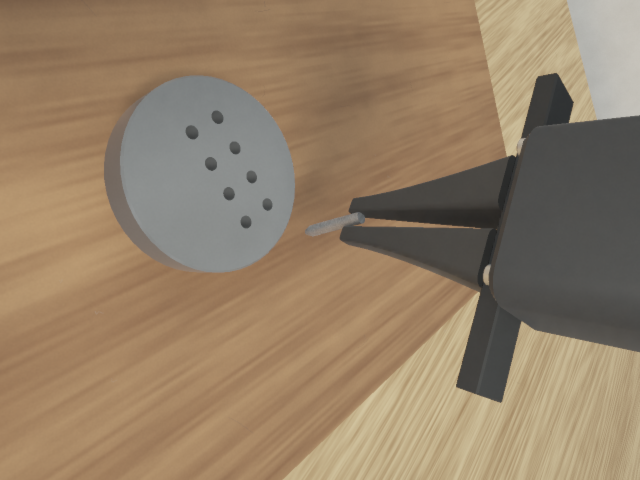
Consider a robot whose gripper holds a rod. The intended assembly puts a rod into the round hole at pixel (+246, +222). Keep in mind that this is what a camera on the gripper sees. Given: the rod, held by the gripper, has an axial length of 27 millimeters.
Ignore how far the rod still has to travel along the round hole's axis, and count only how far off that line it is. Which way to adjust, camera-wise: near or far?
Near.
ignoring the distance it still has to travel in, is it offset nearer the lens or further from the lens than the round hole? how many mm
further from the lens, 22.5 mm
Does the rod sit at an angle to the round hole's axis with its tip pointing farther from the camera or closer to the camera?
closer
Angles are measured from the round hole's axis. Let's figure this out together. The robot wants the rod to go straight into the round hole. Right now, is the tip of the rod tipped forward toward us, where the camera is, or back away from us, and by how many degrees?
Forward toward us, 7 degrees.
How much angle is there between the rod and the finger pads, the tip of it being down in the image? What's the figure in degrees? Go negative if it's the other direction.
16
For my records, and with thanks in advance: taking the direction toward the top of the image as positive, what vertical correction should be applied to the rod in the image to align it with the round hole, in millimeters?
+6.2 mm
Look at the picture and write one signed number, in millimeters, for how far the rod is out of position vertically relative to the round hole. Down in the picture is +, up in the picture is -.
+6.2 mm
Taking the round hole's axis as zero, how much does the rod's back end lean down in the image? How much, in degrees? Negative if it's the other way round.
-8
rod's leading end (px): (306, 232)
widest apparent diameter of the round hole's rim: 13 px
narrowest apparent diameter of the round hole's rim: 11 px
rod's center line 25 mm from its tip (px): (357, 218)
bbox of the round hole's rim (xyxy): [240, 215, 251, 228]
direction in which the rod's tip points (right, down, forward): [-0.75, 0.19, 0.64]
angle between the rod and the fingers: 16°
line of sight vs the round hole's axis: 34°
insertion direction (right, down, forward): [-0.68, 0.05, 0.73]
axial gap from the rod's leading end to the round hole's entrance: 8.1 mm
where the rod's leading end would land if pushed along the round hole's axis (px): (293, 233)
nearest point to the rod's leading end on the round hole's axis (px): (258, 220)
